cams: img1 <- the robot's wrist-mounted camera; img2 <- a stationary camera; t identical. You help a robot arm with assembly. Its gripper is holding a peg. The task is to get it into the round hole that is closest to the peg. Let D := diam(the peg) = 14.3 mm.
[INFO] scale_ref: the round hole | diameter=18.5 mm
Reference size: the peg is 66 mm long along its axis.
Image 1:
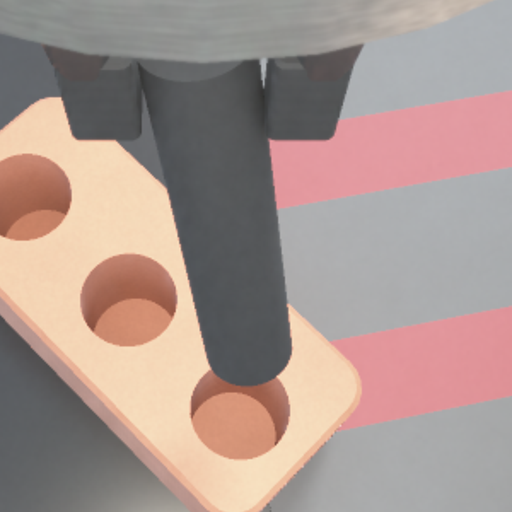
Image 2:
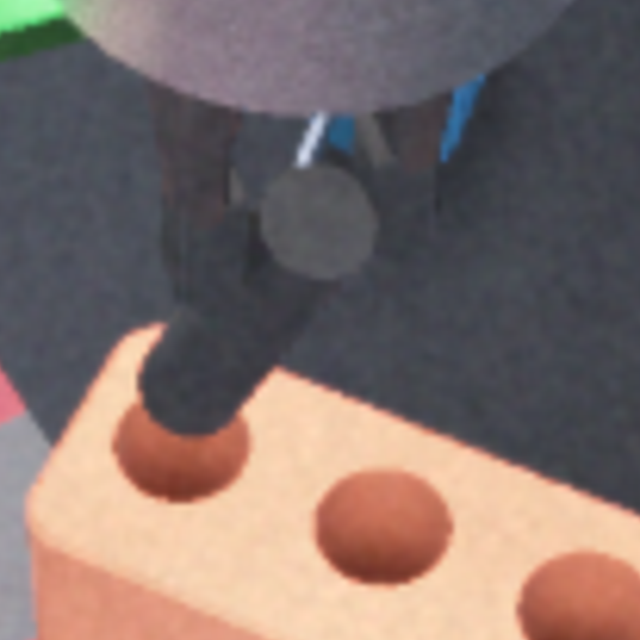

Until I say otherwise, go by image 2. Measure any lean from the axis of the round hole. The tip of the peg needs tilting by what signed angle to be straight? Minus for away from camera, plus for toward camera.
+16°

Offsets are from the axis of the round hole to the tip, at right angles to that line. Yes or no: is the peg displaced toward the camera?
Yes

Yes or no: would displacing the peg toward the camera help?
No

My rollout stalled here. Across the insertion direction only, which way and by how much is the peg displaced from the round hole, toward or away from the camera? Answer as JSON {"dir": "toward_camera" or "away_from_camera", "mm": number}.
{"dir": "toward_camera", "mm": 6}

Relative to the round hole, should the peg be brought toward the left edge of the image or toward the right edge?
It should be brought toward the left edge.

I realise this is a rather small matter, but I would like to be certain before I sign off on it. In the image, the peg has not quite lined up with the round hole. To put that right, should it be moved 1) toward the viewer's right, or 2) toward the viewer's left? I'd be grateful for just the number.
2

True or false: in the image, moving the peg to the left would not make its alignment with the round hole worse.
True

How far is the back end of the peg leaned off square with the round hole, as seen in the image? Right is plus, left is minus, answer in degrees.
14°

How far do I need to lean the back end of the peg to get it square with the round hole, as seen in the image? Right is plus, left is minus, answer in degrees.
-14°
